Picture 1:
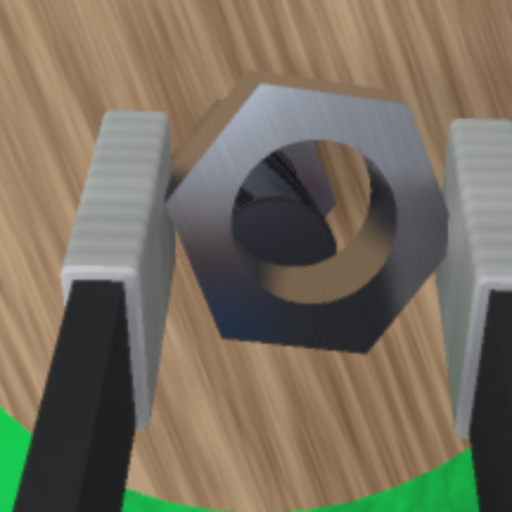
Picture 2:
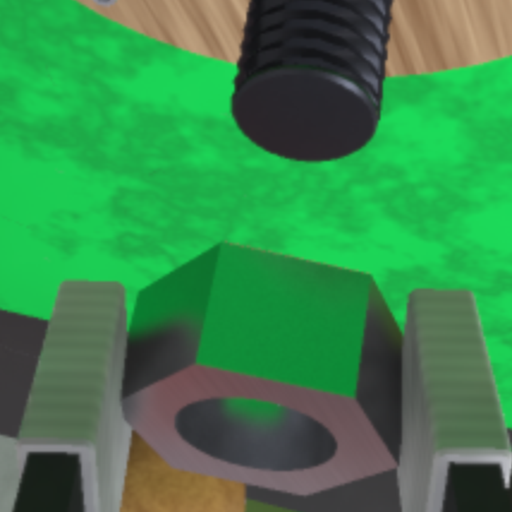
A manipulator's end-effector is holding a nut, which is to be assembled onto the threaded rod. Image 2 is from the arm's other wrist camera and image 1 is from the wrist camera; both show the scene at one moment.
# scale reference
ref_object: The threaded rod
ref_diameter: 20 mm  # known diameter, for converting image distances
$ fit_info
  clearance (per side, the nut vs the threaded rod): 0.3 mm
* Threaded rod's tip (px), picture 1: (276, 257)
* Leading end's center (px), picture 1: (296, 194)
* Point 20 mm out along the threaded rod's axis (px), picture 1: (288, 289)
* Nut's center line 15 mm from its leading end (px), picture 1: (312, 218)
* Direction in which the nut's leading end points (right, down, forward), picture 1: [-0.13, -0.16, 0.98]
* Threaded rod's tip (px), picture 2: (304, 120)
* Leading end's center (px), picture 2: (276, 319)
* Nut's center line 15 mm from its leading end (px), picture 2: (257, 421)
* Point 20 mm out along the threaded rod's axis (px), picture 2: (285, 250)
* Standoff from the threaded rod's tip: 22 mm
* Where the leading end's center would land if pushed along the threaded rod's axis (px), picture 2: (295, 181)
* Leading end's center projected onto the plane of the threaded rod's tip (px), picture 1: (281, 169)
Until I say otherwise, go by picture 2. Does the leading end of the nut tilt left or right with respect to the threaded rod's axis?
Right
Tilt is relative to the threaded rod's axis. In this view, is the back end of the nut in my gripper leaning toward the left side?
Yes
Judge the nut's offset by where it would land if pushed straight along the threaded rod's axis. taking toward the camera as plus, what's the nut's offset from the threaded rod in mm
-14 mm
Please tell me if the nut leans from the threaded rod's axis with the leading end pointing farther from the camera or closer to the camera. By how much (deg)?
Farther, 2°
